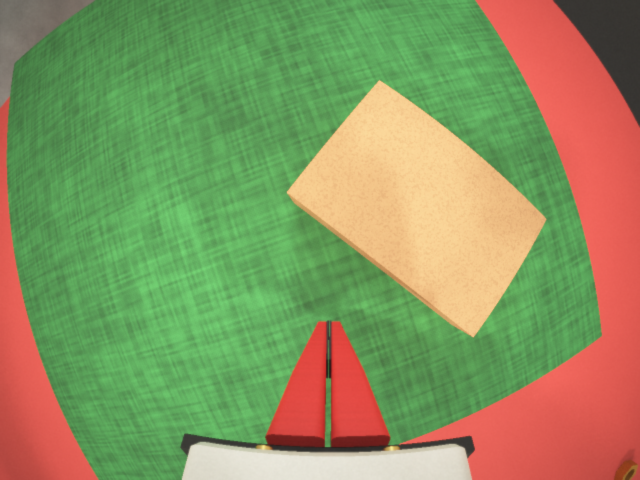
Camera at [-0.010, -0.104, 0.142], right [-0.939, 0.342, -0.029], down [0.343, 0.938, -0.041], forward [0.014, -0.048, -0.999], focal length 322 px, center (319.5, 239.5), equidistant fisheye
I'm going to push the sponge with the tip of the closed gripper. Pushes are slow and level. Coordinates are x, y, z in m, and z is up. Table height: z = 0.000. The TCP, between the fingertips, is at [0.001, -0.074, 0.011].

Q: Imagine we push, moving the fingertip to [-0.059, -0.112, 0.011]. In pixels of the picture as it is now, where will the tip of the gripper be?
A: [431, 195]

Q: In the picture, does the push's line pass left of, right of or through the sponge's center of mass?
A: Through it

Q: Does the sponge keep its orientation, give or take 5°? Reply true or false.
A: true
